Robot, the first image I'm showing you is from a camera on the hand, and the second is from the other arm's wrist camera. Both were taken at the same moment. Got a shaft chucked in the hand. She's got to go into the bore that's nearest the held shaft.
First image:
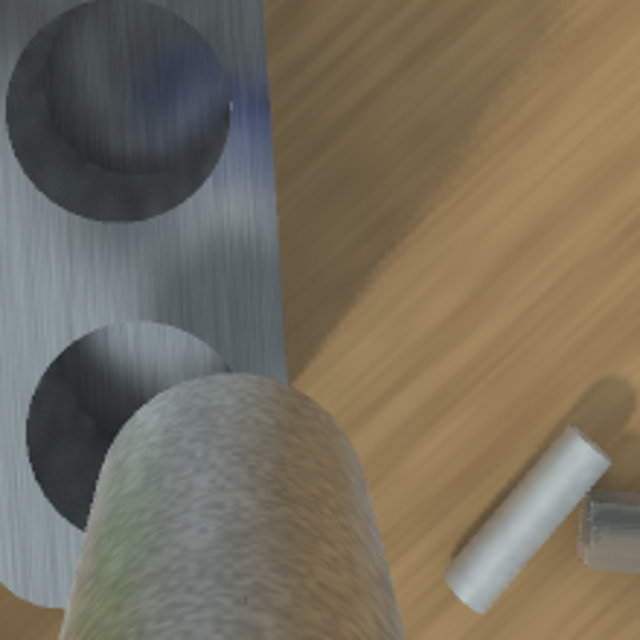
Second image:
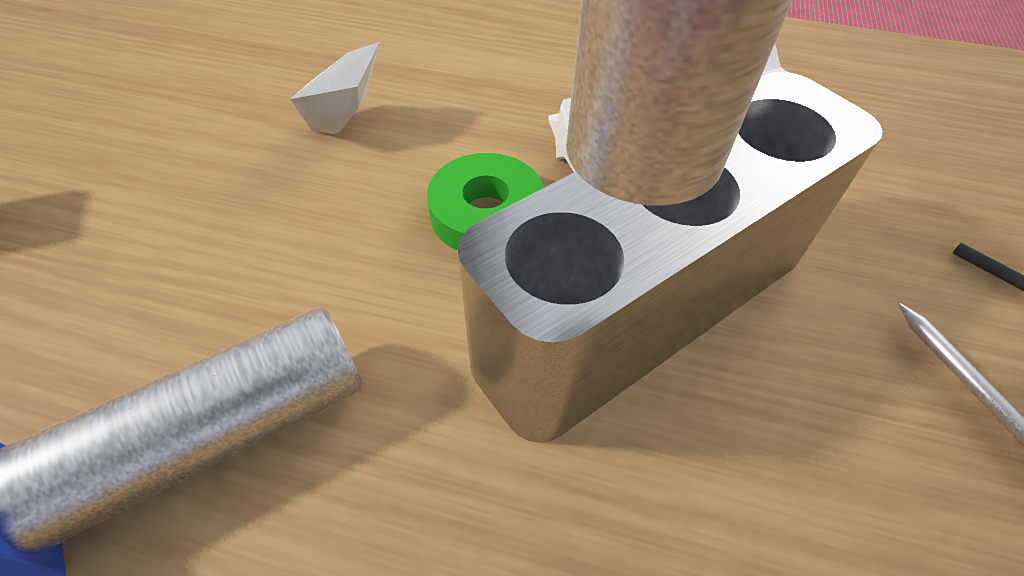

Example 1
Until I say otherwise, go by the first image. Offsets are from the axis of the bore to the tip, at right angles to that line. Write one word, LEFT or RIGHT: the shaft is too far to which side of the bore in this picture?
RIGHT

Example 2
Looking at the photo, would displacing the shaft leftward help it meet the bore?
Yes

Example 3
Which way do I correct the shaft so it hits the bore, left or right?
left

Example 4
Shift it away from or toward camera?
Away

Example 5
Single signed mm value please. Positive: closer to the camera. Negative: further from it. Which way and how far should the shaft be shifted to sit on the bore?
-6.7
